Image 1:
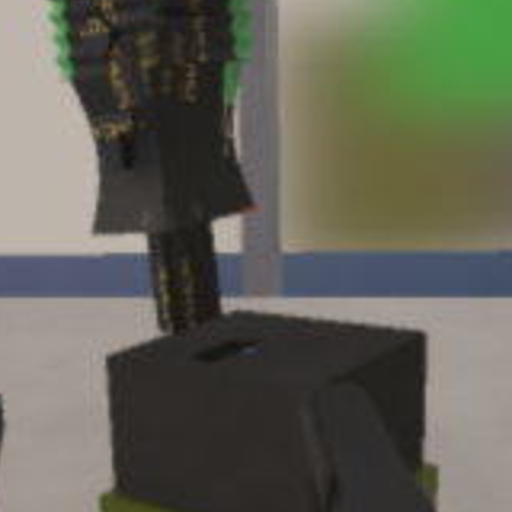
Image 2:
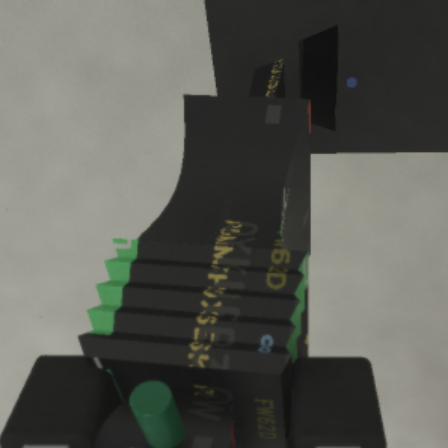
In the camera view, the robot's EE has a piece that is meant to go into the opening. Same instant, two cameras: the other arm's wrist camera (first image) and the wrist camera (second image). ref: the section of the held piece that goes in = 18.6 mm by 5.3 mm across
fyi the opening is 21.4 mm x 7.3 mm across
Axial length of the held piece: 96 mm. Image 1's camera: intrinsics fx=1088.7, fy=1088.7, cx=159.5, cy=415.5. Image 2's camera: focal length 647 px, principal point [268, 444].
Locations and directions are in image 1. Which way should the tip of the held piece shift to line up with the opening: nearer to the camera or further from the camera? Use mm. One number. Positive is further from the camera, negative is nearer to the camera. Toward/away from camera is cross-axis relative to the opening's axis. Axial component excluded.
-4.3
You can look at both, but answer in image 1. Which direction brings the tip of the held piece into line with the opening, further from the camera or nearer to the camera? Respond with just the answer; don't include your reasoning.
nearer
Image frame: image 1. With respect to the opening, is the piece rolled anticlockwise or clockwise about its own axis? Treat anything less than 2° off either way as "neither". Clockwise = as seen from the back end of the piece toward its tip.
neither
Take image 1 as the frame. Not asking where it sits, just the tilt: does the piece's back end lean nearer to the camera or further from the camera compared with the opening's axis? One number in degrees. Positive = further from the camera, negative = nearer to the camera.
2.8
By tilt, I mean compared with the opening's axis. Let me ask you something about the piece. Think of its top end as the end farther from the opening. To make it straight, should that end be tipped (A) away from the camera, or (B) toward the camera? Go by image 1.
B
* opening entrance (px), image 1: [224, 349]
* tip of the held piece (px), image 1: [188, 325]
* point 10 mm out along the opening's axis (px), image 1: [223, 304]
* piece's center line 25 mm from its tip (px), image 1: [174, 209]
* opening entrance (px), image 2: [318, 82]
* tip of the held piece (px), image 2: [272, 103]
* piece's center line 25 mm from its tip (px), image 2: [251, 194]
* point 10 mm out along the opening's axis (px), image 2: [317, 115]
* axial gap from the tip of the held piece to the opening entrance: 4.8 mm
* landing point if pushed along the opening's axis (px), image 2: [273, 88]
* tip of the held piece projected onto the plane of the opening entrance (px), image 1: [189, 346]
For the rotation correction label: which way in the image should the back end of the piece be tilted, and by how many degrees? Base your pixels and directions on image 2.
Right, 5.2°
